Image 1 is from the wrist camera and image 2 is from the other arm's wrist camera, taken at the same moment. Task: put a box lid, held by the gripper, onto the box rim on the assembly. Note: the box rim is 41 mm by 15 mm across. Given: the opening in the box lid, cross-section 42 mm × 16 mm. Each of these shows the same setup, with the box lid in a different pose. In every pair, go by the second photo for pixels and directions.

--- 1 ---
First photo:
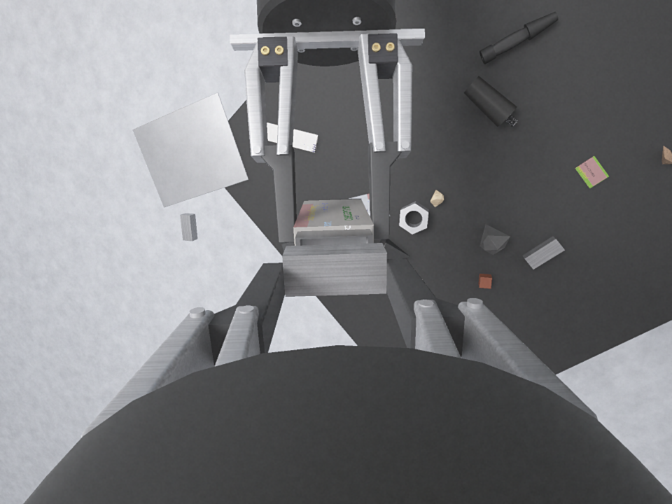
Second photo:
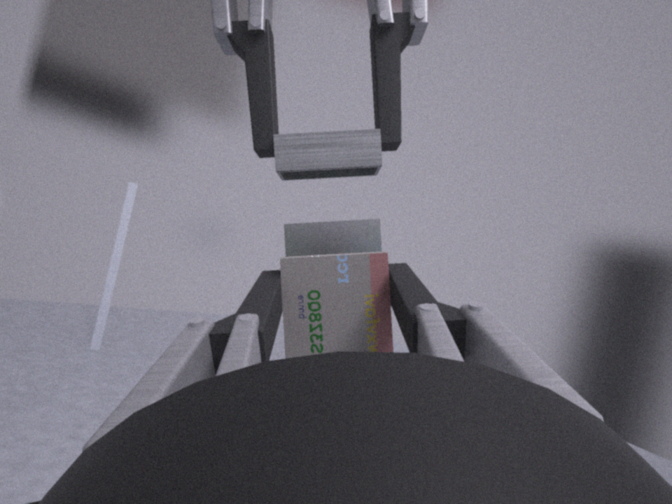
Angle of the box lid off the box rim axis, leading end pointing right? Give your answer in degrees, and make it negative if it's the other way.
0
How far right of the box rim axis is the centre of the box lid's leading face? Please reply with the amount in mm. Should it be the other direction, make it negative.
0
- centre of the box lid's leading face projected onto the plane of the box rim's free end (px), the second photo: [332, 222]
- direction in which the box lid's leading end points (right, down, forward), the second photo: [0.06, 1.00, -0.01]

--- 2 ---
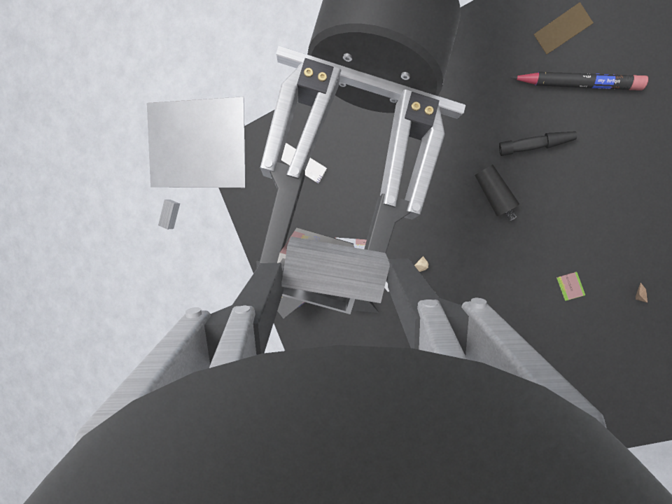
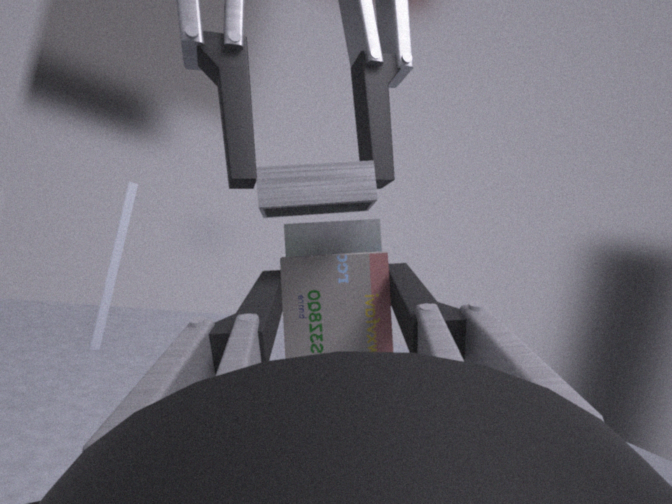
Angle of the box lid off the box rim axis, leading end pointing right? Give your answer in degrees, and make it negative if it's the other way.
2
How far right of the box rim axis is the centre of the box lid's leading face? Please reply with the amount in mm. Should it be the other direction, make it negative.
-6
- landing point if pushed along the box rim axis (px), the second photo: [318, 219]
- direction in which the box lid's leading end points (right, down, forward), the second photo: [0.09, 0.99, -0.10]

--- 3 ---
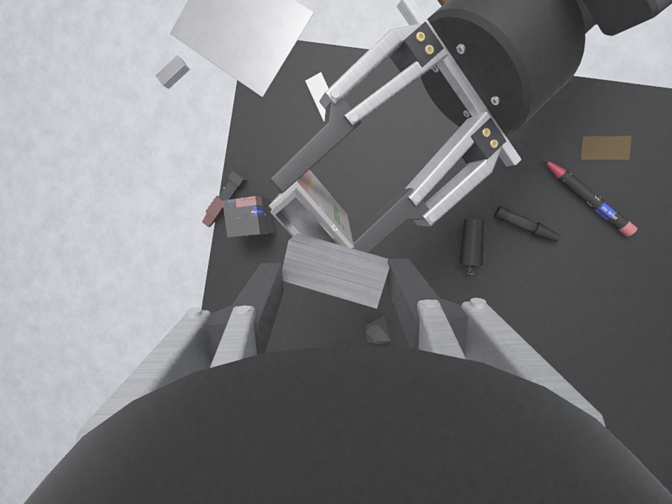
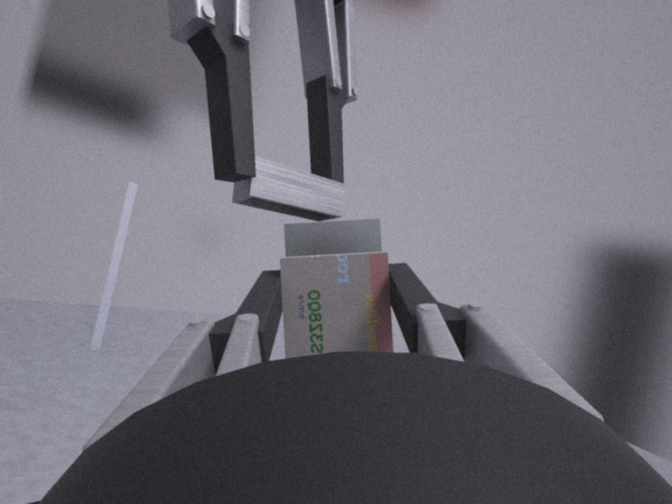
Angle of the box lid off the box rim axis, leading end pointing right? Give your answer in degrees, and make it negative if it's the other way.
-8
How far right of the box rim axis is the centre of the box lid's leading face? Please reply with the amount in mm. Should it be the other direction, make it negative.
-19
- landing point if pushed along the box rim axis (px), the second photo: [289, 224]
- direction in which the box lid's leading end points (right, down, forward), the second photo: [-0.09, 0.99, -0.11]
